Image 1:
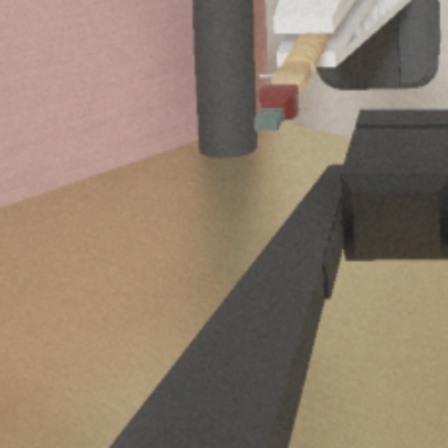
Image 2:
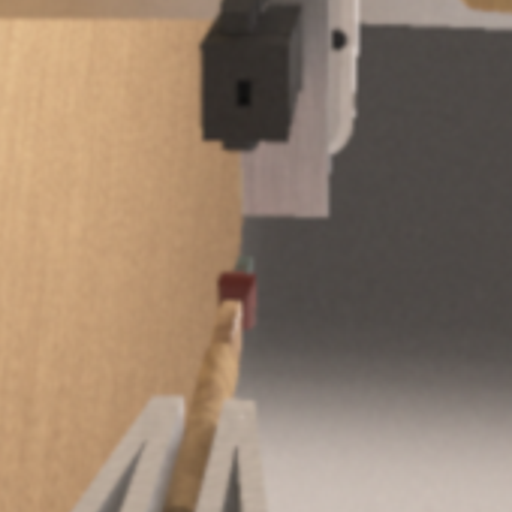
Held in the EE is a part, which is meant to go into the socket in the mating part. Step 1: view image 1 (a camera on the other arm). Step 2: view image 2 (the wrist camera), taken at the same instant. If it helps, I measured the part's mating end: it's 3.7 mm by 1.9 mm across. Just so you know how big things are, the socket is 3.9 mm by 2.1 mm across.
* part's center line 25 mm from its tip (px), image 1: [294, 73]
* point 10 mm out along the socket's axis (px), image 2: [236, 114]

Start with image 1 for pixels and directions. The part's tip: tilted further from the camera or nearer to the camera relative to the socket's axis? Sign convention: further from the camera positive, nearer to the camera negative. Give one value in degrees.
0
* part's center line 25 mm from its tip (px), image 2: [224, 351]
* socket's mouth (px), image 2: [244, 93]
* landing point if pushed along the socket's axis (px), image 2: [249, 246]
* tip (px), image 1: [265, 125]
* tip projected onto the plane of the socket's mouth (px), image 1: [255, 144]
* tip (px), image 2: [244, 267]
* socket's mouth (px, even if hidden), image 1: [407, 146]

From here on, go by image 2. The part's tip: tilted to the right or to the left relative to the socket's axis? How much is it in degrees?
0 degrees

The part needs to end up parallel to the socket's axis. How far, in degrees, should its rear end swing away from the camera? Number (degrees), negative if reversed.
0
